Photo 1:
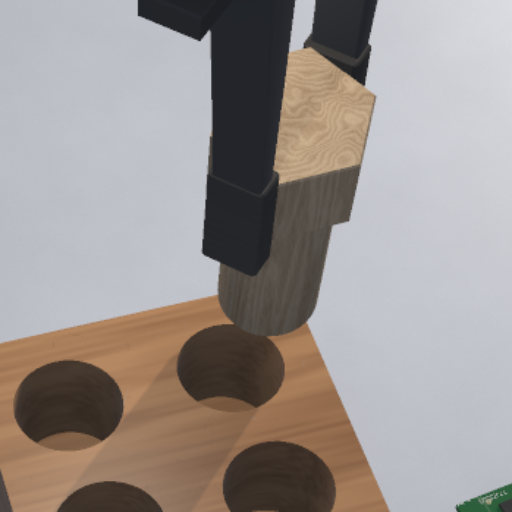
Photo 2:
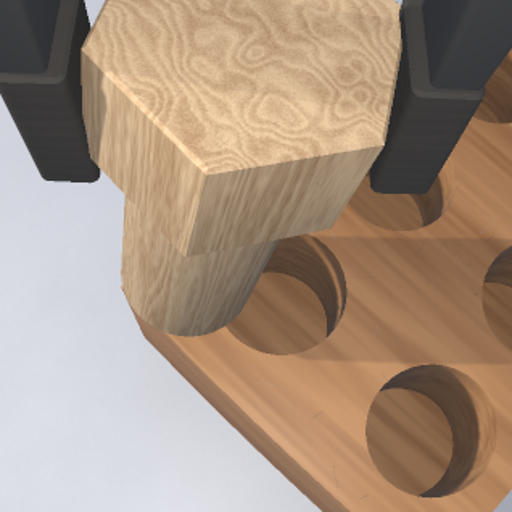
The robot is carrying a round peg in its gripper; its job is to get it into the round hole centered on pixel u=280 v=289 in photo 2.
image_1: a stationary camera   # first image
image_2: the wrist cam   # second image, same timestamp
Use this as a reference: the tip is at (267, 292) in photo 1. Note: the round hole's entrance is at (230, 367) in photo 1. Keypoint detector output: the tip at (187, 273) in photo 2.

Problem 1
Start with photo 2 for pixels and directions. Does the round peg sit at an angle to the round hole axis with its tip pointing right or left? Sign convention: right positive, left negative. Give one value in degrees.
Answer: -8

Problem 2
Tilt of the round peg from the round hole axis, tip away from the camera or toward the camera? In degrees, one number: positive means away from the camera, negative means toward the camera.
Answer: -4
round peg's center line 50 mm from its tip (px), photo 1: (282, 192)
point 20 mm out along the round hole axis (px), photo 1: (235, 323)
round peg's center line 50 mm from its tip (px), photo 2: (218, 159)
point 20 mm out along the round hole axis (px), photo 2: (287, 262)
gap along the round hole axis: 11 mm
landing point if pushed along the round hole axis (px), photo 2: (189, 287)
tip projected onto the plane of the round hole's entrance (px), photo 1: (264, 316)
